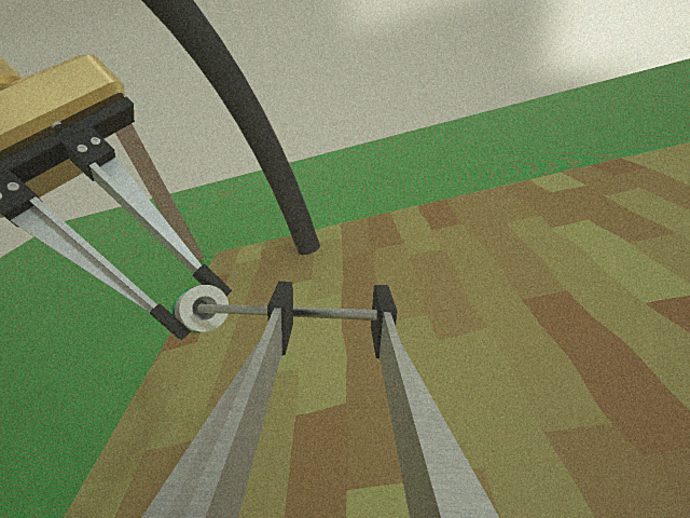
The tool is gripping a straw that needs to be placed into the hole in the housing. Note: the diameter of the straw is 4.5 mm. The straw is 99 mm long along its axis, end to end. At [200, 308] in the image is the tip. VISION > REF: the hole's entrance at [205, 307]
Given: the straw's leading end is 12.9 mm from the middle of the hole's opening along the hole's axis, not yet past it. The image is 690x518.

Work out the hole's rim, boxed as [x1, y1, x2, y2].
[192, 295, 217, 320]
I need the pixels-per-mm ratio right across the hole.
1.9
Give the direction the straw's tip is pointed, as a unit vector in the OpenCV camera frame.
[-0.90, 0.03, 0.43]
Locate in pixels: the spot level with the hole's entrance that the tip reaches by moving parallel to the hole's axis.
[197, 309]
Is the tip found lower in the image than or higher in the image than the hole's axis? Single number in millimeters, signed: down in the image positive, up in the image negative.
0.8
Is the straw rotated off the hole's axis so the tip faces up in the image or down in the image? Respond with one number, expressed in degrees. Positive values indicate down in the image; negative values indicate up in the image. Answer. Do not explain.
-2.8
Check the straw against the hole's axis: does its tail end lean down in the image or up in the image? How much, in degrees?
down, 2.8 deg
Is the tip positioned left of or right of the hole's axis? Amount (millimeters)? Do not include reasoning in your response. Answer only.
left, 4.0 mm
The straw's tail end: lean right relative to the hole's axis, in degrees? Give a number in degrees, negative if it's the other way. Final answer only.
34.3
